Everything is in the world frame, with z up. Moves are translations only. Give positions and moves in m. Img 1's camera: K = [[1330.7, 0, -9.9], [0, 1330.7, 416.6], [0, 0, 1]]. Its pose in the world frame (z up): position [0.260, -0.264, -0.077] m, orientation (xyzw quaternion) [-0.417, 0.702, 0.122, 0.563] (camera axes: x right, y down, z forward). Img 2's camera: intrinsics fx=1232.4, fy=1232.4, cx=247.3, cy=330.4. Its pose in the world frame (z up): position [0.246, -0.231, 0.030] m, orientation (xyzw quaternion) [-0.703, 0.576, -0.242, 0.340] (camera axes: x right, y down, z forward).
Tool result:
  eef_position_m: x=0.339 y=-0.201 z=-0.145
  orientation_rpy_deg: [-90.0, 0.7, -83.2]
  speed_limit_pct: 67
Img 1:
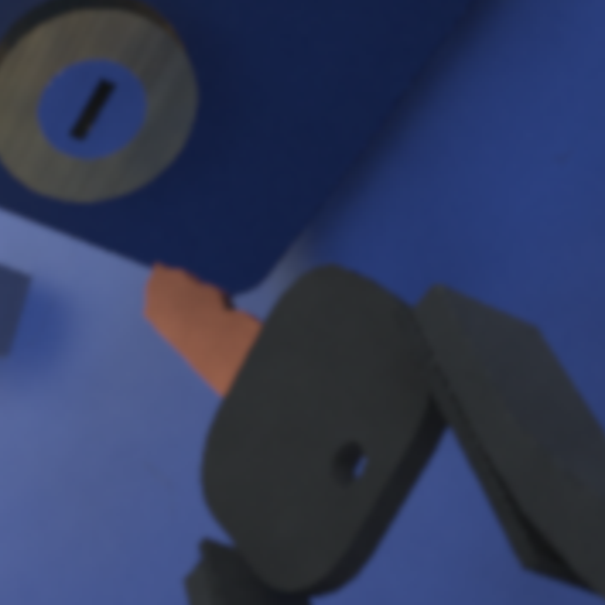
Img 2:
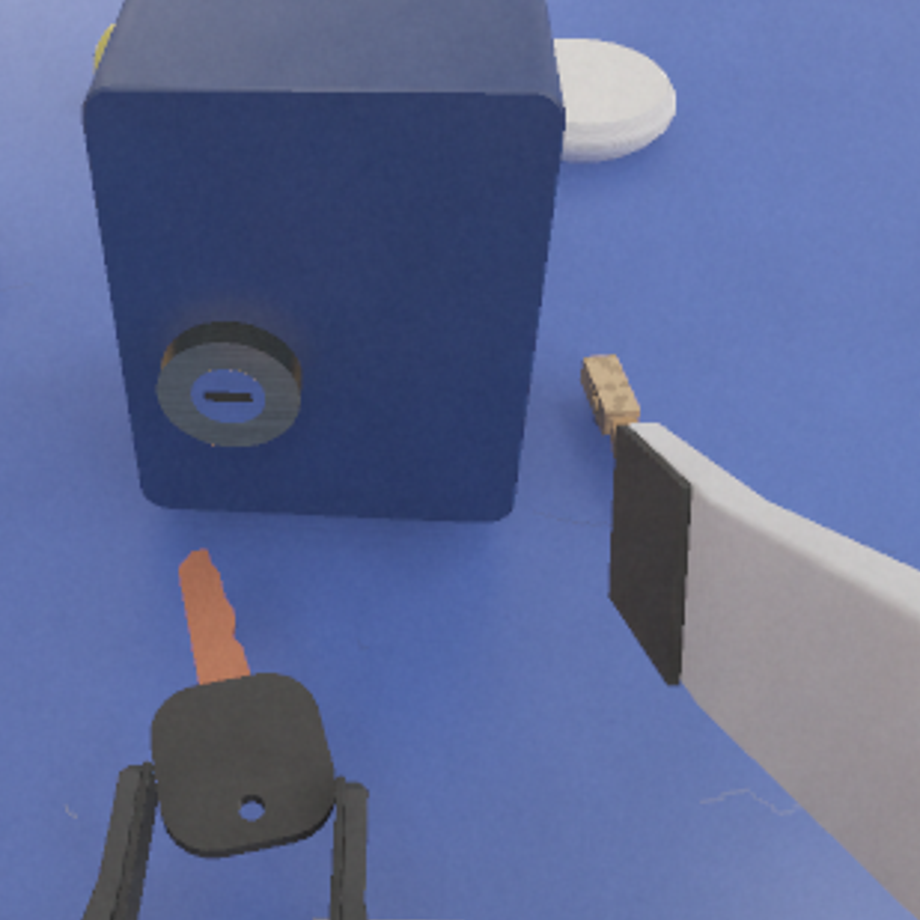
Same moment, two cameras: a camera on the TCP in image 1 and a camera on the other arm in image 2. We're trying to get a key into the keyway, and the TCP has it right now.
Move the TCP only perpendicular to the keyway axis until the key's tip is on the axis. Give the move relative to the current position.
x=0.000 y=-0.001 z=0.004
